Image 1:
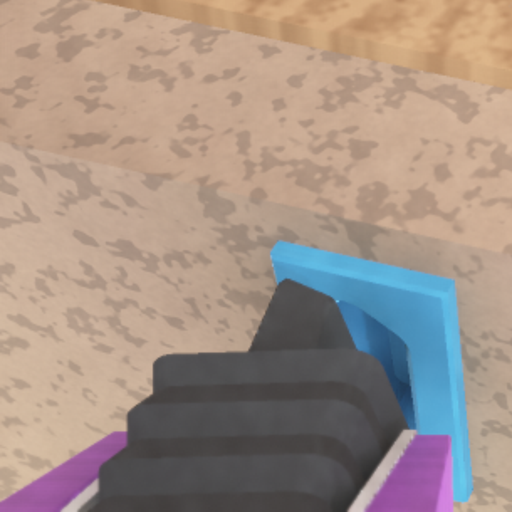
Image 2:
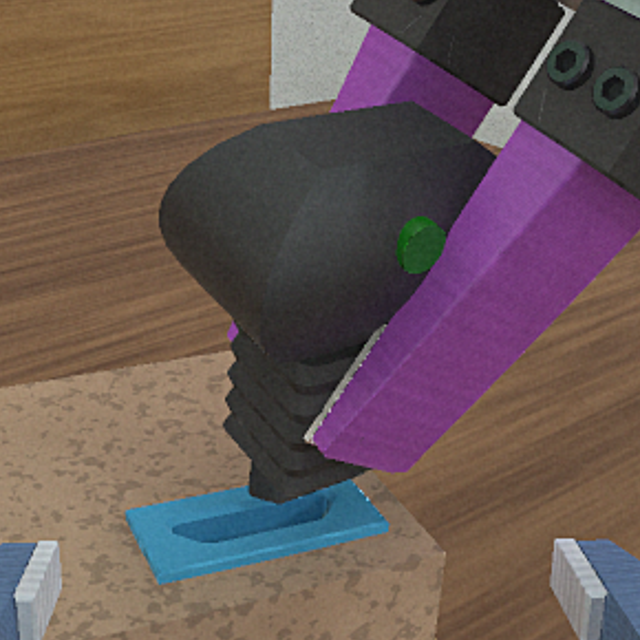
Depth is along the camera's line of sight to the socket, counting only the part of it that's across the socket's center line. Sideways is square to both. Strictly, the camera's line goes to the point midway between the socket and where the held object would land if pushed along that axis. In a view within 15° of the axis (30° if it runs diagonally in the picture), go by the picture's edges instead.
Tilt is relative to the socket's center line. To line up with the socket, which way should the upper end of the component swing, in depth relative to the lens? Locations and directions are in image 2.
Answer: Away from the lens
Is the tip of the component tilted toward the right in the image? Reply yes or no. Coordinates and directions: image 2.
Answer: no
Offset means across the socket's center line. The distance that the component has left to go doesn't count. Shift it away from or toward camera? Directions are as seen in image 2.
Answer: Toward
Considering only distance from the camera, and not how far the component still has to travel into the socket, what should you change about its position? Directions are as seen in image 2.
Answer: Move it closer to the camera
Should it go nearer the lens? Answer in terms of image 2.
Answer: Yes
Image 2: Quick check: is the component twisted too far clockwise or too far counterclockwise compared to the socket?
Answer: counterclockwise
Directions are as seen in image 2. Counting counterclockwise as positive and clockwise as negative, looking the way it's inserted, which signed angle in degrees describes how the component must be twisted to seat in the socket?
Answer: -10°
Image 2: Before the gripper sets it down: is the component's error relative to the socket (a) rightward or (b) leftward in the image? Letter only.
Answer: a
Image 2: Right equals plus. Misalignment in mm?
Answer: 9 mm
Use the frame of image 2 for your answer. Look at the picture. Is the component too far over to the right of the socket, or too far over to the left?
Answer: right
